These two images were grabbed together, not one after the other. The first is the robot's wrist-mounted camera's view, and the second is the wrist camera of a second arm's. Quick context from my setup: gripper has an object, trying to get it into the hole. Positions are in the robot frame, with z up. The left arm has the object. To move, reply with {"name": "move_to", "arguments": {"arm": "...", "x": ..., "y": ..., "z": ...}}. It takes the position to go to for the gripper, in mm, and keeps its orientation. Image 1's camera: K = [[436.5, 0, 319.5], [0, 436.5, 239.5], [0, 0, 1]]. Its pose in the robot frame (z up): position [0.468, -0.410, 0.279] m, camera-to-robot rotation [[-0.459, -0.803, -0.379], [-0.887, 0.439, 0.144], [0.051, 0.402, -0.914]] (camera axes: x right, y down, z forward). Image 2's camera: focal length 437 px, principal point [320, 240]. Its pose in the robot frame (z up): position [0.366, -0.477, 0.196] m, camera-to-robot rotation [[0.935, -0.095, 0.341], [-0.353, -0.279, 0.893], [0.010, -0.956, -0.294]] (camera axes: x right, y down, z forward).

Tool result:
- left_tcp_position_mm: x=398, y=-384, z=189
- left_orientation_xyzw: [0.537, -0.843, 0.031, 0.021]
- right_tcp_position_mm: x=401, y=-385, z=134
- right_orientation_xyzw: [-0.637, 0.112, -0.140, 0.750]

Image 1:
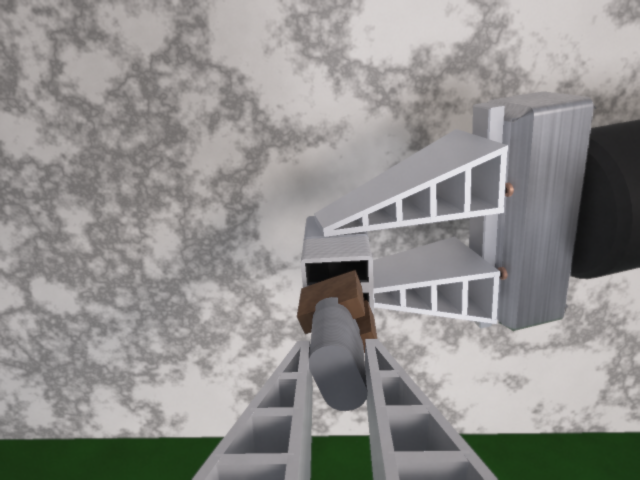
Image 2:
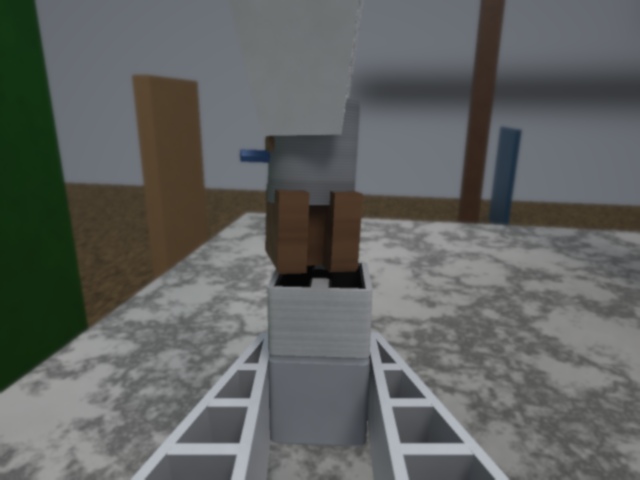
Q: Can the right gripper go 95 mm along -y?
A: {"name": "move_to", "arguments": {"arm": "right", "x": 401, "y": -480, "z": 134}}
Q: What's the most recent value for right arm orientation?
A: [-0.637, 0.112, -0.140, 0.750]
